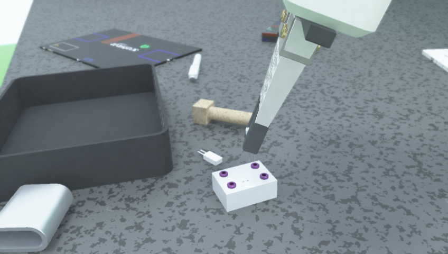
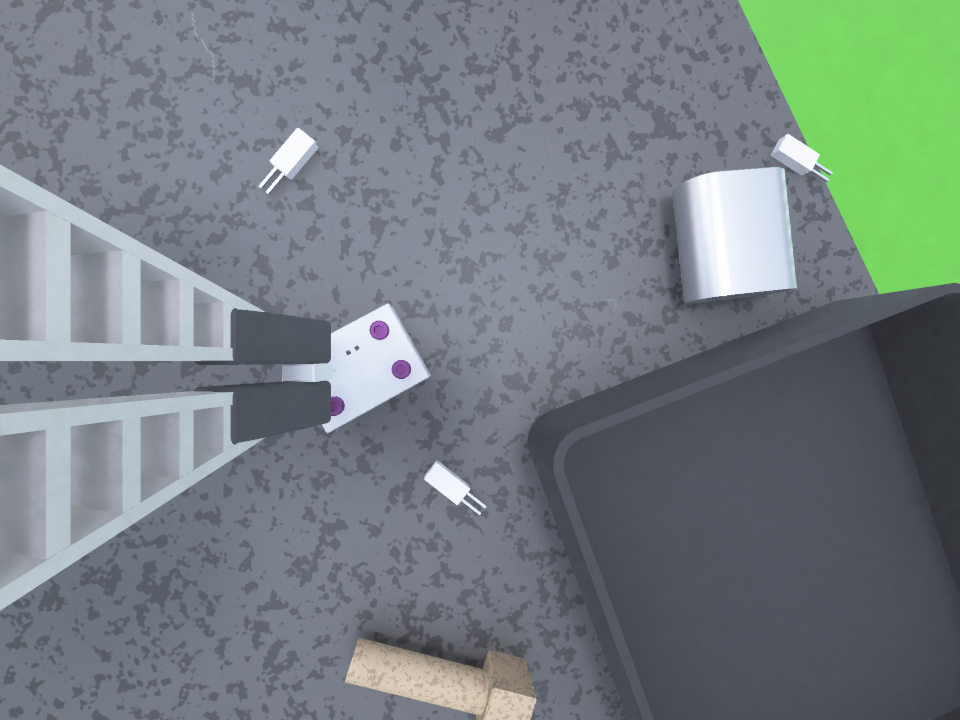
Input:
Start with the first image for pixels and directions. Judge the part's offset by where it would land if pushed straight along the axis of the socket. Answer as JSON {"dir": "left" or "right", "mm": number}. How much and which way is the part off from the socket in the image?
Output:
{"dir": "right", "mm": 3.8}

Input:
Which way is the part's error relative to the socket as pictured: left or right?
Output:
Right

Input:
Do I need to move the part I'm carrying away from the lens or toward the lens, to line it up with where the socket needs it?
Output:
I need to move it toward the lens.

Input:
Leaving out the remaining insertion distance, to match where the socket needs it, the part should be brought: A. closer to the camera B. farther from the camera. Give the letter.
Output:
A

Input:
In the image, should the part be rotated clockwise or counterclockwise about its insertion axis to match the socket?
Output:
counterclockwise

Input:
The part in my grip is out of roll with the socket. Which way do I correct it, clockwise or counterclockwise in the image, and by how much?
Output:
Counterclockwise, by 29°.
